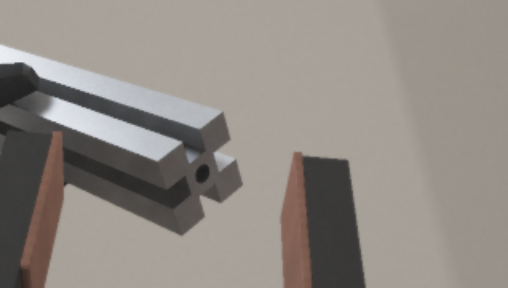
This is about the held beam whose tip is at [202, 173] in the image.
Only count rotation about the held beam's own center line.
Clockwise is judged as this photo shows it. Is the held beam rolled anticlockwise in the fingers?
No

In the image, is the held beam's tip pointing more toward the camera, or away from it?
Toward

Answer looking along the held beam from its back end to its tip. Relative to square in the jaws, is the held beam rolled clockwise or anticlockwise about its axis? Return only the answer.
Anticlockwise

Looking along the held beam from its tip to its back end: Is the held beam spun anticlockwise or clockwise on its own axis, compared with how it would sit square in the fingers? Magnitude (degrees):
Clockwise, 15°
